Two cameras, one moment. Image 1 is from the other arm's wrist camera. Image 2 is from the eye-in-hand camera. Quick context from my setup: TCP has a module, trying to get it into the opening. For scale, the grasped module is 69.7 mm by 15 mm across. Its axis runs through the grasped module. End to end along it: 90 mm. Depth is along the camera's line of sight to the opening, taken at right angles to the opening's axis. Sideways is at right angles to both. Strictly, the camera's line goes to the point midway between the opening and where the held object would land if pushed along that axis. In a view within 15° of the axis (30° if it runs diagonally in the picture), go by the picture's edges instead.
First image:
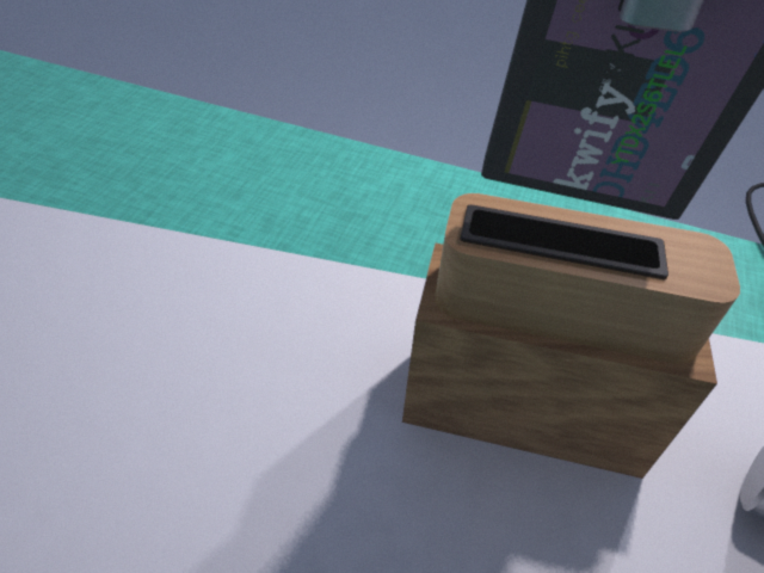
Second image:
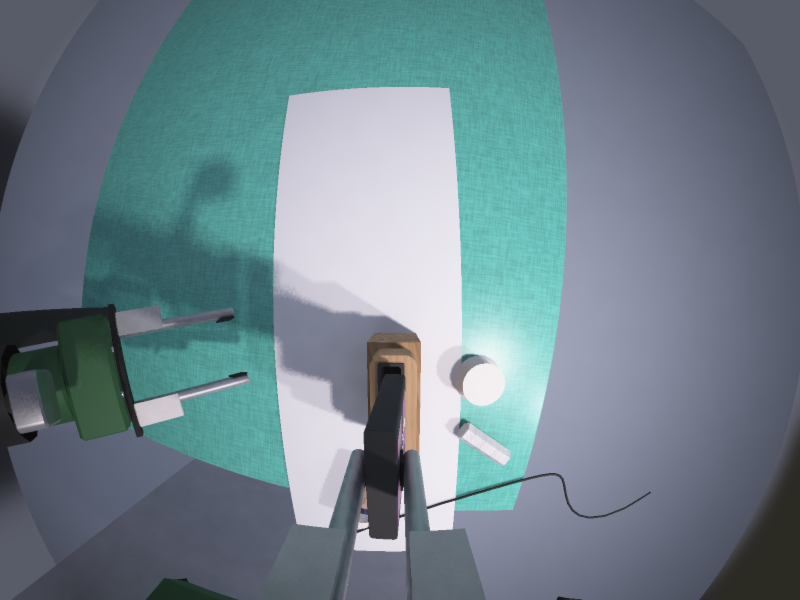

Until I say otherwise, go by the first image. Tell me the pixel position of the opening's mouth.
(563,237)
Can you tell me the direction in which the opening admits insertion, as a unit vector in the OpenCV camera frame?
[-0.03, 0.69, 0.72]
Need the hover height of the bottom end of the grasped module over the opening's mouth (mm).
22.2 mm
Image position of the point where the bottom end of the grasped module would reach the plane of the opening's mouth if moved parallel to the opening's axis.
(562,232)
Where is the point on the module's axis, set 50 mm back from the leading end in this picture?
(635,57)
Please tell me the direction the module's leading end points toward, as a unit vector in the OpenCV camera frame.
[-0.07, 0.64, 0.77]
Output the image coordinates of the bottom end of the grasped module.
(579,186)
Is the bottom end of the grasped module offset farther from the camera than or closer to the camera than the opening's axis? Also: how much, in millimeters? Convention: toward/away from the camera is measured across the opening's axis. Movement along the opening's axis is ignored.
Farther, 3.1 mm
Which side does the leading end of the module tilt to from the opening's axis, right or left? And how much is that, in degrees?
Left, 4°
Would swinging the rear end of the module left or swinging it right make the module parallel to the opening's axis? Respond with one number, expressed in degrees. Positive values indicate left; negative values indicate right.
4
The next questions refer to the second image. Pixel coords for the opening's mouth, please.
(391,408)
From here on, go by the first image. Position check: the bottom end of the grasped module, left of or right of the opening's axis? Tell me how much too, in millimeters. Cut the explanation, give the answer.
Left, 0.7 mm
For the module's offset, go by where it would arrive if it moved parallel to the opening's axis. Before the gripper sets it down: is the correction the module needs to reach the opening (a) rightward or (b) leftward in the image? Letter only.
a
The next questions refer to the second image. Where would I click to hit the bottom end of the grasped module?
(394,418)
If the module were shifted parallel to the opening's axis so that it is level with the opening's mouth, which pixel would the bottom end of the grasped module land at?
(395,408)
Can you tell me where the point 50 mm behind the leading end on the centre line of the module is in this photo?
(388,452)
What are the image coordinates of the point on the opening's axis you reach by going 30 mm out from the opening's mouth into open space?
(390,422)
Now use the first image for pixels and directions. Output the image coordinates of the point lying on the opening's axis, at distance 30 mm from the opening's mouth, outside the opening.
(585,173)
